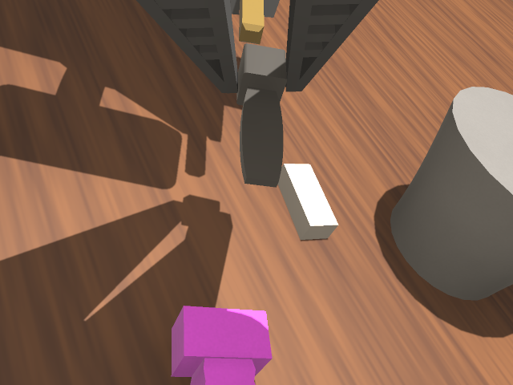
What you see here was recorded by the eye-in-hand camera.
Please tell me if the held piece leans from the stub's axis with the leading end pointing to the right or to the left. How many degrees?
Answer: Right, 0.4°
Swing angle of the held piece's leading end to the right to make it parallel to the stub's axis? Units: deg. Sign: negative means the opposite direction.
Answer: -0.4
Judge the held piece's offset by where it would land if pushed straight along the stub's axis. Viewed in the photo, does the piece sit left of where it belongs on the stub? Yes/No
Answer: No
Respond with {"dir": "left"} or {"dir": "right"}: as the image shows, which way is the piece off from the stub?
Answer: {"dir": "right"}
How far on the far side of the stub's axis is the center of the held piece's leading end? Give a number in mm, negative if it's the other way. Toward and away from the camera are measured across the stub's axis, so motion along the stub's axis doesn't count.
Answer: 1.0
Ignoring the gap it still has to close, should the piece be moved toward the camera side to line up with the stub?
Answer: Yes
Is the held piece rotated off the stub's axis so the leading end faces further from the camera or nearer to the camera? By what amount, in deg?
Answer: Nearer, 0.7°
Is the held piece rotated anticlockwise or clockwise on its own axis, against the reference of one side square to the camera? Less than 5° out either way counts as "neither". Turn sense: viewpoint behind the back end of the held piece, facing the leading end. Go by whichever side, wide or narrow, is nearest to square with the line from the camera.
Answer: Clockwise
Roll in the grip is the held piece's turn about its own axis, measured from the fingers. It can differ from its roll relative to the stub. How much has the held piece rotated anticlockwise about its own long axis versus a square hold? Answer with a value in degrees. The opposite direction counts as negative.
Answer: -13.0
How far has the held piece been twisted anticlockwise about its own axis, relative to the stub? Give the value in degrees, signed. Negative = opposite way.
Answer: -0.9
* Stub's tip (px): (251, 36)
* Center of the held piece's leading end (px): (261, 62)
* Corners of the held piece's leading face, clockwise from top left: (244, 42), (286, 49), (276, 81), (237, 75)
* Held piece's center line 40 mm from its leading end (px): (261, 173)
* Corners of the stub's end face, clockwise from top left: (245, 30), (258, 32), (256, 42), (243, 40)
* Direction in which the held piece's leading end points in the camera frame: [0.00, -0.82, 0.57]
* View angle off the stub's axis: 36.0°
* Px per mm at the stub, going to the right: 3.4
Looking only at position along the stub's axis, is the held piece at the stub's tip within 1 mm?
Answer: No
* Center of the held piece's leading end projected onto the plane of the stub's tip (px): (260, 39)
